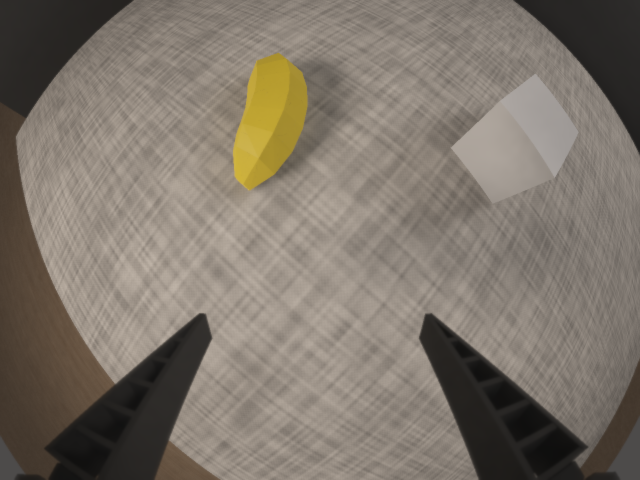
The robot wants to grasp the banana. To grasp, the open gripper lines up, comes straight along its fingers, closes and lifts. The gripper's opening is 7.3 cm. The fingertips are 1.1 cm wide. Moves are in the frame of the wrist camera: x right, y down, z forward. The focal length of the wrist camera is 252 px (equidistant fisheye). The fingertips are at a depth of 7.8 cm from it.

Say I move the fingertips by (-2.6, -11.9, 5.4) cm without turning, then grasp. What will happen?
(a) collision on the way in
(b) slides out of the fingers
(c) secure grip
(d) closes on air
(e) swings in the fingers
c

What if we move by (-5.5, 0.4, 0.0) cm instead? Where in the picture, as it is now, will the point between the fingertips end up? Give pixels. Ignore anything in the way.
(167, 330)

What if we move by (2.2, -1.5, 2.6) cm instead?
(368, 275)

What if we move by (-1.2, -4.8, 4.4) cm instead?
(292, 202)
